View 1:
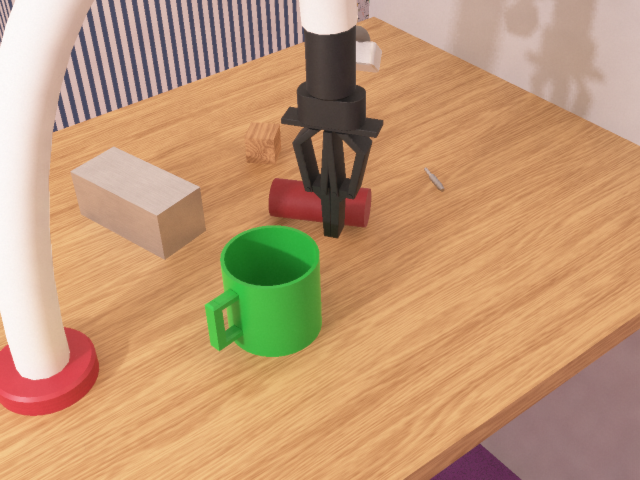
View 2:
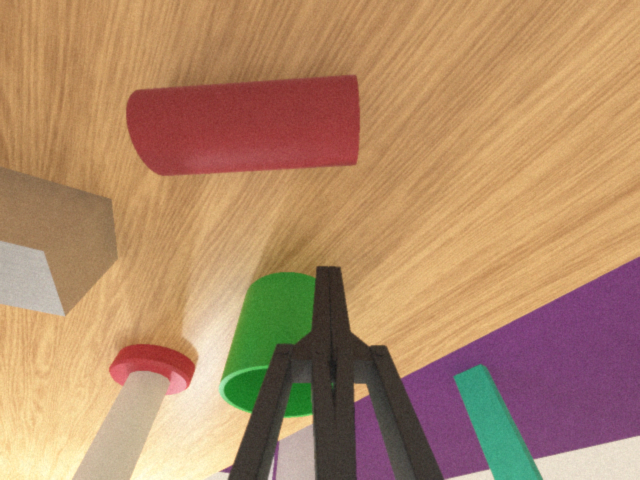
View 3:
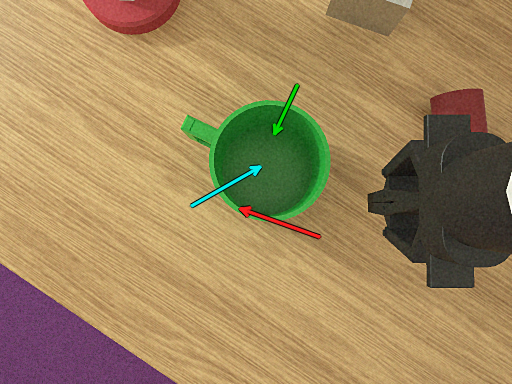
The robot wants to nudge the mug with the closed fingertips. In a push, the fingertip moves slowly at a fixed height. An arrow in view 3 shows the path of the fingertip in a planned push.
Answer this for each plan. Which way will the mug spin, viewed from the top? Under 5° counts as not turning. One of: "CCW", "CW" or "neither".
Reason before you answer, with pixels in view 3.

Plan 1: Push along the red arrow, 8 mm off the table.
Center of mass: (261, 163)
Path: (319, 236) to (241, 209)
Looking along the push, its line passes 41 mm left of the center of mass.
Pushing on the left turns it clockwise.
Answer: CW
